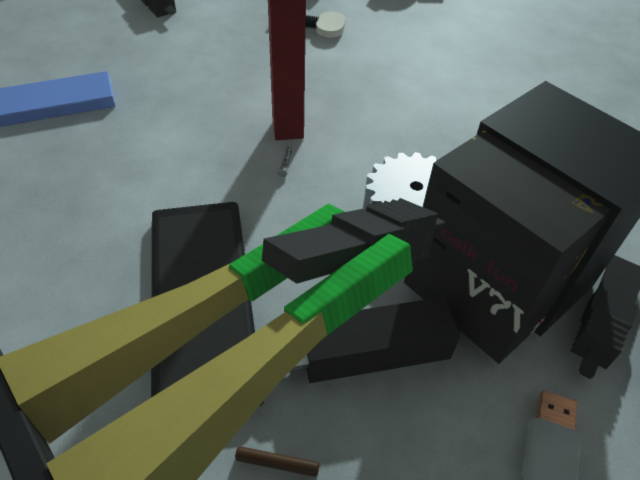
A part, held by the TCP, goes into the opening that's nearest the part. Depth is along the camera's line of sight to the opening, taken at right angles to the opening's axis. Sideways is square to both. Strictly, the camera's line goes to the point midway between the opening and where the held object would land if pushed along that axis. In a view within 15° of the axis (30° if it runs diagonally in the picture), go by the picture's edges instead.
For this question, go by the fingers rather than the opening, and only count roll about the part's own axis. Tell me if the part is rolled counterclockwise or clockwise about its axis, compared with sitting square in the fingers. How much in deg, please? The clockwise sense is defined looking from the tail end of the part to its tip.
0°
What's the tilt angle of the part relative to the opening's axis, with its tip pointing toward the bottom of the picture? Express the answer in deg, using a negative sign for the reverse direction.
14
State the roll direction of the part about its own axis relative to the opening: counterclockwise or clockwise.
Counterclockwise
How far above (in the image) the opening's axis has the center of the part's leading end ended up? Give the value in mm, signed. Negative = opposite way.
-3.4
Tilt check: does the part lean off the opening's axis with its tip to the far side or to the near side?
Far side
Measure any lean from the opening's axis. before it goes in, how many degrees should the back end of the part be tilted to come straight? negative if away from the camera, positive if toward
-17°
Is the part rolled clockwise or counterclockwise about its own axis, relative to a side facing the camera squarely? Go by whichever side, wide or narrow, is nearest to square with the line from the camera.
Clockwise
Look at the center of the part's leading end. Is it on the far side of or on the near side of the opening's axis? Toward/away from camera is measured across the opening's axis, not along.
Near side
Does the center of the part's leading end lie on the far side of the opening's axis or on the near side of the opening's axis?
Near side
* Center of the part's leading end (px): (439, 221)
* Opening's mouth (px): (453, 198)
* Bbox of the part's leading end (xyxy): [434, 217, 445, 224]
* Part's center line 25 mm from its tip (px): (383, 234)
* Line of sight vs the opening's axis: 50°
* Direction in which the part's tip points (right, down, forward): [0.75, -0.17, 0.64]
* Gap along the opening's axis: 13.9 mm
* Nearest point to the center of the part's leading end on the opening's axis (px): (423, 218)
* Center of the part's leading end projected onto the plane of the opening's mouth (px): (469, 200)
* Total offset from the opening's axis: 6.7 mm
